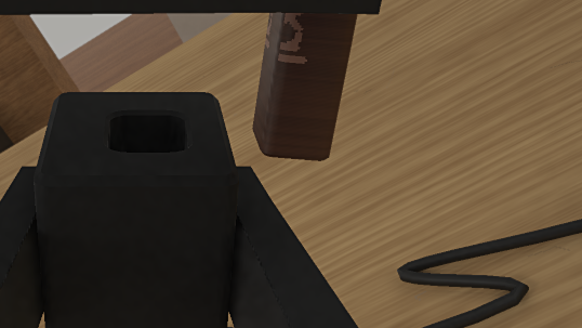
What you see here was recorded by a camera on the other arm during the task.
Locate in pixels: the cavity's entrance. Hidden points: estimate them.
(147, 129)

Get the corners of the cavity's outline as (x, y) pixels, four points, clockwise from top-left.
(109, 111), (184, 111), (189, 150), (106, 150)

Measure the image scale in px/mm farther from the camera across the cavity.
2.1

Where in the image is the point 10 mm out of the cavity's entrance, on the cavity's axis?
(148, 80)

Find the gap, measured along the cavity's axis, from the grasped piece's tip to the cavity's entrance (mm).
6.1

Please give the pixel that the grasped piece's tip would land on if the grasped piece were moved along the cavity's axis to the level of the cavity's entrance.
(284, 177)

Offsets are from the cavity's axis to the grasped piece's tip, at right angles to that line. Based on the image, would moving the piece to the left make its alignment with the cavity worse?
No

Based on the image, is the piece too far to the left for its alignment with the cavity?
No

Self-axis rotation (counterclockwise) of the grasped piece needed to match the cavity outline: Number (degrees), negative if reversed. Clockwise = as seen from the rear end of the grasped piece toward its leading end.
2

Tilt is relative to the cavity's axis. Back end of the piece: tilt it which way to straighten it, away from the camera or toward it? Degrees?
Toward the camera, 6°

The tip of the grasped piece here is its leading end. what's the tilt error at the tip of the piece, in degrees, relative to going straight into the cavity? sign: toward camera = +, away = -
+6°

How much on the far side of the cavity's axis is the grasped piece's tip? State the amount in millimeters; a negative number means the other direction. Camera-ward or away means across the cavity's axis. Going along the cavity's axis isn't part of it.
-17.9

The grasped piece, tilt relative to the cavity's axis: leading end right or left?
Left

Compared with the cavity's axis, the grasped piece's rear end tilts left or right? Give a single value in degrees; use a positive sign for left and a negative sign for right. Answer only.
-4
